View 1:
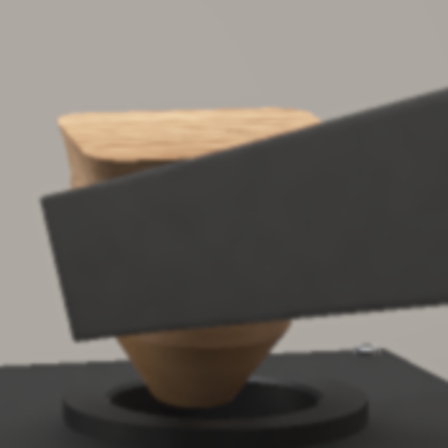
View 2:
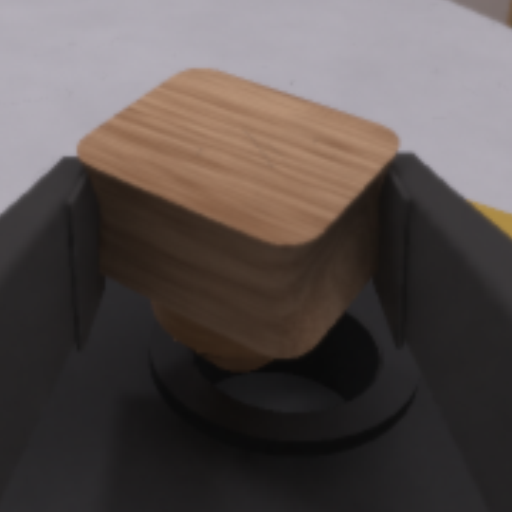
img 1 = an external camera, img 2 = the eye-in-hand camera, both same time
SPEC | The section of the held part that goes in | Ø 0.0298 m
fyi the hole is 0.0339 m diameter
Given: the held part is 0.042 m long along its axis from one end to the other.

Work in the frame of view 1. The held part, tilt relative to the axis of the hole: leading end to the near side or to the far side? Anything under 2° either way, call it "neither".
far side
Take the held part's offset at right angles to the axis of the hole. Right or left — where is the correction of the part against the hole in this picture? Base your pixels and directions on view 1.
Right
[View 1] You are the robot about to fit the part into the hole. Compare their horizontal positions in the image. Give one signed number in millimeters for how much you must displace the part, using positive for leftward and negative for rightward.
-3 mm
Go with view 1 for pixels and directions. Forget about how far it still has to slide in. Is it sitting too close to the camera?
Yes
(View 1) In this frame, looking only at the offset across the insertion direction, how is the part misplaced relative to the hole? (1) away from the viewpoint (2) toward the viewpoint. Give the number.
2
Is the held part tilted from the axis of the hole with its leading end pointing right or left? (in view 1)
left
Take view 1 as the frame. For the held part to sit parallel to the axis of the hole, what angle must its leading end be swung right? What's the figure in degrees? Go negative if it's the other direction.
2
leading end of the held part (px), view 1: (193, 393)
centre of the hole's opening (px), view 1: (213, 395)
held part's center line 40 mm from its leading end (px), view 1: (201, 148)
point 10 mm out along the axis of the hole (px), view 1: (213, 335)
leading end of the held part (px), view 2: (240, 344)
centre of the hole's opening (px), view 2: (286, 345)
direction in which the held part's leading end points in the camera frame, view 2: [0.03, 0.86, 0.52]
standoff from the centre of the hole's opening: 2 mm
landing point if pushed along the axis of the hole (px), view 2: (239, 354)
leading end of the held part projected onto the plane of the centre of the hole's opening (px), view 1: (193, 406)
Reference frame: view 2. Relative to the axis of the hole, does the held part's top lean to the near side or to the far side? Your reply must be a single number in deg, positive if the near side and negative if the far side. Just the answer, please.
8
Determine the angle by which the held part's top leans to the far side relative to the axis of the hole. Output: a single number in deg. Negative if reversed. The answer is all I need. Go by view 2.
-8
